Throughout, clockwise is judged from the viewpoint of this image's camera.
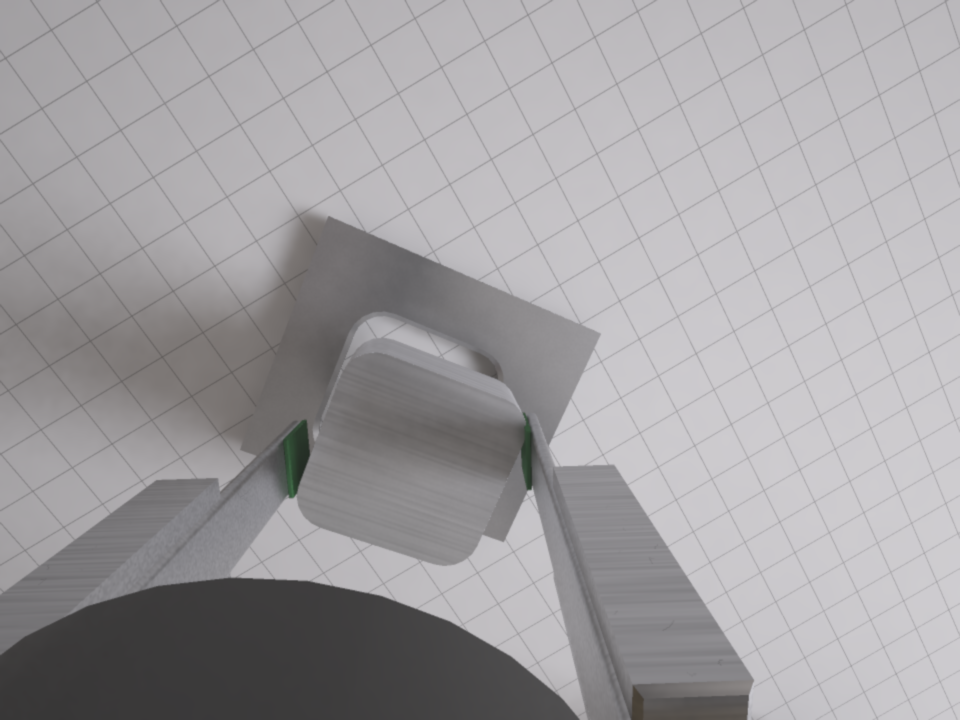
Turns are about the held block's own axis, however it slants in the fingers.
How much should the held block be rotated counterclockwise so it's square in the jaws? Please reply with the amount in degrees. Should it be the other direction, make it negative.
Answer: 24.3
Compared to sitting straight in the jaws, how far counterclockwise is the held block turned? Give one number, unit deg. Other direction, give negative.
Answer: -24.3
